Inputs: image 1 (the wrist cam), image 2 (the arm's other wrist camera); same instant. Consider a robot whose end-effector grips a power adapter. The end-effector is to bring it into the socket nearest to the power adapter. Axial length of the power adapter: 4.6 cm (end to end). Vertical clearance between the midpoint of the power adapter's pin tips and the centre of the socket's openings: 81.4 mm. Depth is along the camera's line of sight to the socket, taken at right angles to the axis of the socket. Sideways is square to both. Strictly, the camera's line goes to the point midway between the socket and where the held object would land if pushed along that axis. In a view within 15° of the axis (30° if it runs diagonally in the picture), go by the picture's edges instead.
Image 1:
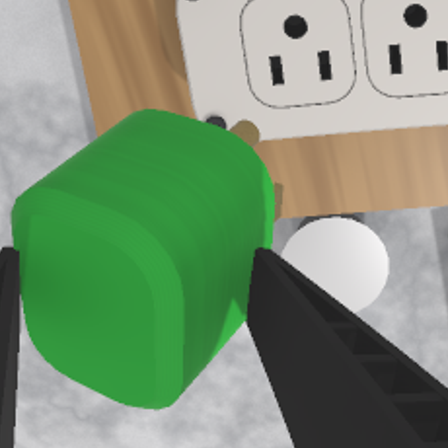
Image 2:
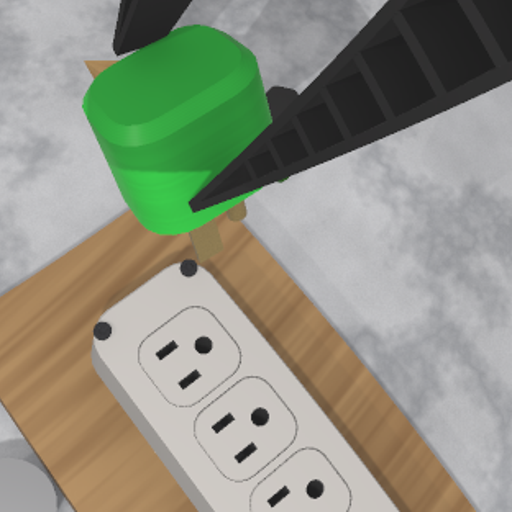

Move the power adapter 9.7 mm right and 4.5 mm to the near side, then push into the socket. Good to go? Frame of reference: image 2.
No. Tilt the power adapter's rear end 27° right and 6° to the near side, pivoting on its tip. Twist it 12° counterclockwise, as seen from its rear end. Then make that move, and push it straight in.
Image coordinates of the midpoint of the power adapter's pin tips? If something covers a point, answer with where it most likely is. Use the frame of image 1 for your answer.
[247, 161]
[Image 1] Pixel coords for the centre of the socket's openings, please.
[298, 48]
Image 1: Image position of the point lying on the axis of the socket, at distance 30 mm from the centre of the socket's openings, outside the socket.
[301, 78]
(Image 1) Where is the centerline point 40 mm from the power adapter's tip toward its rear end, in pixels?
[110, 290]
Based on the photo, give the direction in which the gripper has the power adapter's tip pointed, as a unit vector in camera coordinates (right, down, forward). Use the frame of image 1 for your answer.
[0.63, -0.54, 0.55]
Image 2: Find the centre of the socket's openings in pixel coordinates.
[190, 355]
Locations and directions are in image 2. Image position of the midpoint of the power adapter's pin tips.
[217, 228]
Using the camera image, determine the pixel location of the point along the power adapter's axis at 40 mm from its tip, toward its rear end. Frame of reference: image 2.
[172, 96]
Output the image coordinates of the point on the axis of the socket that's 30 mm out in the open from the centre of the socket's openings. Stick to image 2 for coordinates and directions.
[206, 329]
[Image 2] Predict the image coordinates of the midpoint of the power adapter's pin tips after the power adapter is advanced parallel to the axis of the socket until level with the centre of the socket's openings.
[171, 331]
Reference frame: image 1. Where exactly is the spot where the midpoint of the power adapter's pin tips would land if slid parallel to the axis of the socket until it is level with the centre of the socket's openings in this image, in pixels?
[257, 52]
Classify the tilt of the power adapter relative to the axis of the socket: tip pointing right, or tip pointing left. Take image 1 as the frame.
Right
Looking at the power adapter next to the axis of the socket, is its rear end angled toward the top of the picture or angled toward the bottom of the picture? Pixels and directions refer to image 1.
Down
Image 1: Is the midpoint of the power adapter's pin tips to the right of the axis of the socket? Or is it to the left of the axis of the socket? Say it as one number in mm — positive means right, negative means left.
-10.5
